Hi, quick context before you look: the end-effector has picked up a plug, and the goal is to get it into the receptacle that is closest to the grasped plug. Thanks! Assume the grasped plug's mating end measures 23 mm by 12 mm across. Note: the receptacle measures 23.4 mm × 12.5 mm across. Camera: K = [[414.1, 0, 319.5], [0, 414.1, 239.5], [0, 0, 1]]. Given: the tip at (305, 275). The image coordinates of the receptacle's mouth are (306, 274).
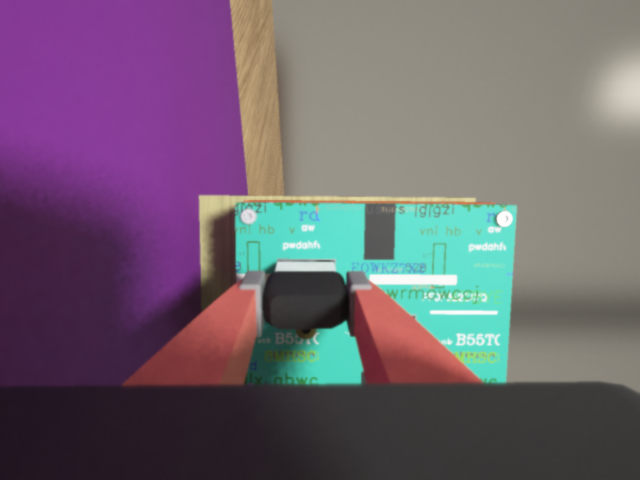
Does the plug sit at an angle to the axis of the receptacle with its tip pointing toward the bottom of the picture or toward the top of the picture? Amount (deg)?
up, 6°
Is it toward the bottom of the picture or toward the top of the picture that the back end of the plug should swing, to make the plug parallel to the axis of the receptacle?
up
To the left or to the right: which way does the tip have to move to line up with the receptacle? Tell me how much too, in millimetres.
right, 0.2 mm
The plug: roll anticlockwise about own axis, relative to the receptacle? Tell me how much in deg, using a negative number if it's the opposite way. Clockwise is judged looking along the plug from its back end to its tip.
0
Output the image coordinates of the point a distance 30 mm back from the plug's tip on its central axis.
(305, 302)
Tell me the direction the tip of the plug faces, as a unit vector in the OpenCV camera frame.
[-0.03, -0.22, 0.98]
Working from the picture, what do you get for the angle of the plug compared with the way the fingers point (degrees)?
0°
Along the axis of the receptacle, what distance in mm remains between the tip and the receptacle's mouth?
Unclear from nearly end-on: probably 0 to 11 mm. A side view would help.
